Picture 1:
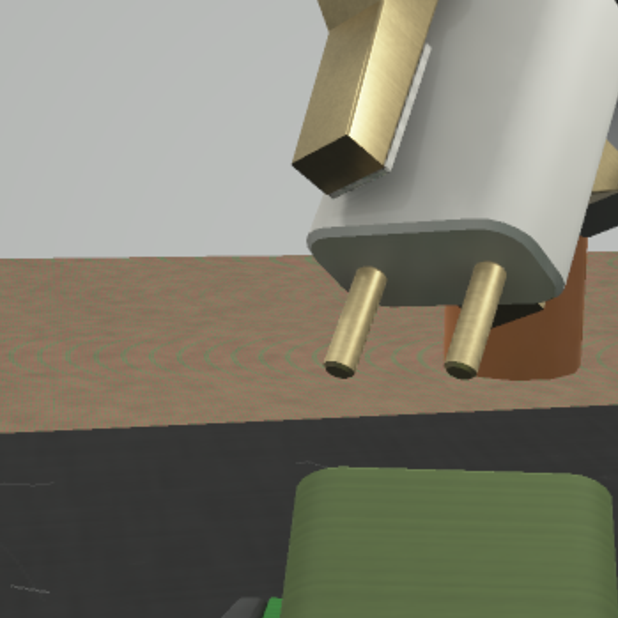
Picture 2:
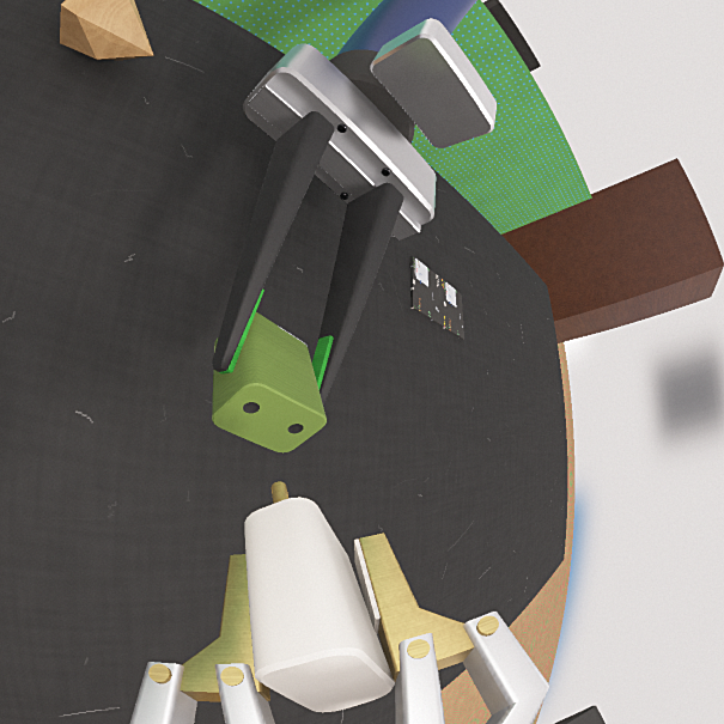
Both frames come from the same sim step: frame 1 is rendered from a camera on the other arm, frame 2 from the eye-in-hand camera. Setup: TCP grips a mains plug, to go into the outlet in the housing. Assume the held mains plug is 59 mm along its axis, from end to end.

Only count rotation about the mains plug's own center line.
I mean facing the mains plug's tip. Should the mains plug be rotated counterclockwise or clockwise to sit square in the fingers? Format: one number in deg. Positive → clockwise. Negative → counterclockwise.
-16.1
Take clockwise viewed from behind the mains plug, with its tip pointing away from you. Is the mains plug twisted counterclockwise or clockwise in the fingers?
Counterclockwise
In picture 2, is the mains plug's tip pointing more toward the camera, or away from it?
Away
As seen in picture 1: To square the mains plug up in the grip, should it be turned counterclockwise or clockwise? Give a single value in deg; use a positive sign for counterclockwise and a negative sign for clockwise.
16.1
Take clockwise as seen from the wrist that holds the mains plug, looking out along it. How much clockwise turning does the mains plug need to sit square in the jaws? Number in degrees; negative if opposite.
16.1
